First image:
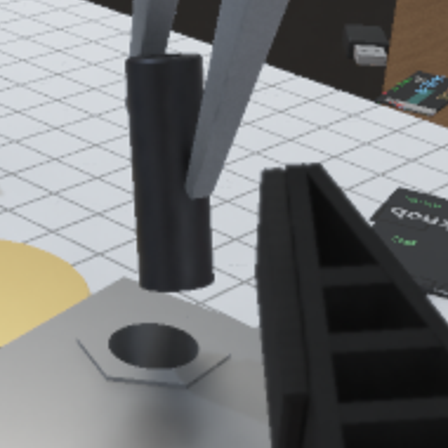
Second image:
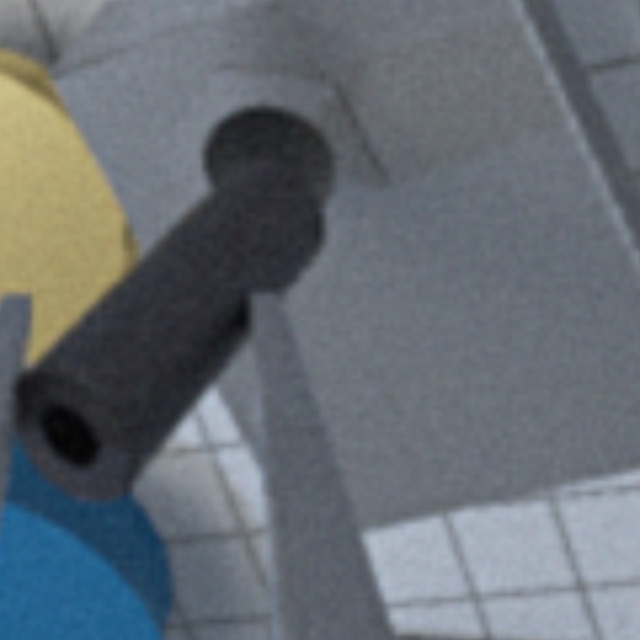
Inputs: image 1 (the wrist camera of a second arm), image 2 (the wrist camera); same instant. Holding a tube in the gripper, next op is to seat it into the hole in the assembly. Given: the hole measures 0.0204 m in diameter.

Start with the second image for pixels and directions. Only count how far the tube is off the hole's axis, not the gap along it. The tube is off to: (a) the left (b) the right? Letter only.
b
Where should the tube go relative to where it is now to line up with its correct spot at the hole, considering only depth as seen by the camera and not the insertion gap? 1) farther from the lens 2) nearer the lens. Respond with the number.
1
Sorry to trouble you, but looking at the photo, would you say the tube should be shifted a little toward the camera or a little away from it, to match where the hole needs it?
away
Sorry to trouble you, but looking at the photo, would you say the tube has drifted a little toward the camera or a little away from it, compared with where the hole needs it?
toward
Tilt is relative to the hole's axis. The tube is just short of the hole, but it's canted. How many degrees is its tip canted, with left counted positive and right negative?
-15°
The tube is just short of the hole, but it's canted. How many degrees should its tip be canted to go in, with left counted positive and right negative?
+15°
